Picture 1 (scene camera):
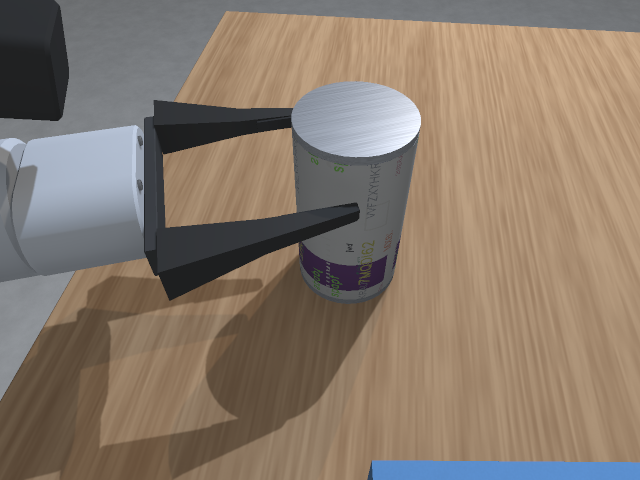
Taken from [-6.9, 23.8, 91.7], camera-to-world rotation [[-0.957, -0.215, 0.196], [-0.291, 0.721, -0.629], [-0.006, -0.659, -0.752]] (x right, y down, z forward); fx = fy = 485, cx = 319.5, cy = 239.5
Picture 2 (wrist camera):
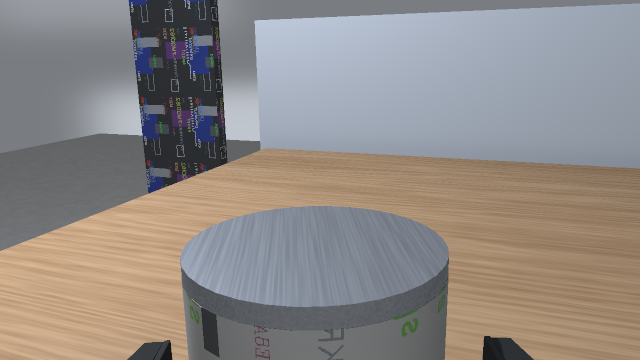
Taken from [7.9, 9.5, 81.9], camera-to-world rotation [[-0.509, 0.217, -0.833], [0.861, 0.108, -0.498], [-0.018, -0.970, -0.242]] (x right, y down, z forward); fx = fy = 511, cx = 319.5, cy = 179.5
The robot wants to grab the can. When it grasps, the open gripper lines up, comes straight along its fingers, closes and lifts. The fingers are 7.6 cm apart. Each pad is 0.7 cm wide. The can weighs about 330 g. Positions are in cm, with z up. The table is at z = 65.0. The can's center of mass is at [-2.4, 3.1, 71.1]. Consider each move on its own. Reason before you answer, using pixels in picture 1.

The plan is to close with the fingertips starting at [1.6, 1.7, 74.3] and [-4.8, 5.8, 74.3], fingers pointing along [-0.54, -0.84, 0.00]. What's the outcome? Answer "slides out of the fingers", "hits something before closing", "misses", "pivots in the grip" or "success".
Open fingertips: [294, 133] and [385, 201]
Their height above the table: 9.3 cm
Way in: clear.
The fingers overlap it by 2.4 cm from their tips.
Width at the pads: 6.2 cm
Once gripped, the pads press on it about 20° from head-on.
Weight: about 330 g
Center of mass: [350, 201]
The pads can hold that.
Answer: success

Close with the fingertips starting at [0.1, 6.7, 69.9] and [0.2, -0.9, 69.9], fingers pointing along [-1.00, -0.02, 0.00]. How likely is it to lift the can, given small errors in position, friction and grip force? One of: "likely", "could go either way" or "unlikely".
Open fingertips: [293, 248] and [327, 166]
Their height above the table: 4.9 cm
Way in: clear.
The fingers overlap it by 0.7 cm from their tips.
They only catch its edge, so the first finger pushes it aside.
Answer: unlikely

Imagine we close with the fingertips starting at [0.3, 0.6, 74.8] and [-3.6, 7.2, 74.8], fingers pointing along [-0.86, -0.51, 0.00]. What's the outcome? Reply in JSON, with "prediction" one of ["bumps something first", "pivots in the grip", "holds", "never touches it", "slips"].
Open fingertips: [320, 118] and [356, 207]
Their height above the table: 9.8 cm
Way in: clear.
The fingers overlap it by 2.3 cm from their tips.
Width at the pads: 6.1 cm
Once gripped, the pads press on it about 20° from head-on.
Weight: about 330 g
Center of mass: [350, 201]
The pads can hold that.
Answer: {"prediction": "holds"}
